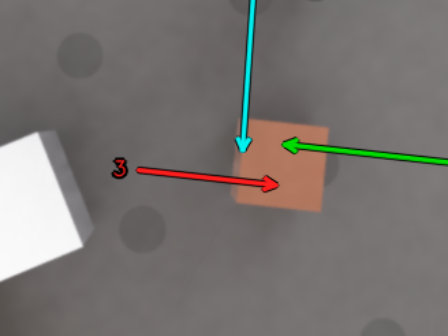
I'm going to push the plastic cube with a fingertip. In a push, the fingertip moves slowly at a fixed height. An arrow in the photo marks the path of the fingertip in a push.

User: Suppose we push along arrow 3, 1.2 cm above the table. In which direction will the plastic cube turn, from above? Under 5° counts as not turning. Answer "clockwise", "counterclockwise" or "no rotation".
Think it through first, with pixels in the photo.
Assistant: The push goes from [138, 170] to [275, 185].
In the photo, it goes mostly right.
The center of mass is at [277, 162].
The push's line passes below the center of mass.
Pushing right, below the center of mass, turns it counterclockwise.
Answer: counterclockwise
